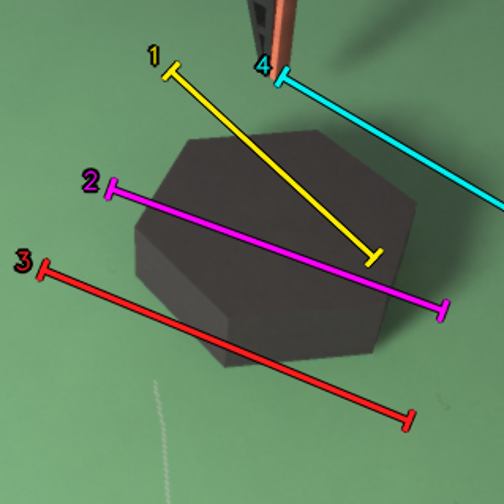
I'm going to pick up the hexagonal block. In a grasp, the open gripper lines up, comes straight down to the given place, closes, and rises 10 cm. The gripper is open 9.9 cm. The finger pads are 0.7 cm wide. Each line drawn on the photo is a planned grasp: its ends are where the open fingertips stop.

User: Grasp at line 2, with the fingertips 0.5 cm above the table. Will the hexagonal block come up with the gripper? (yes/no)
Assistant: yes
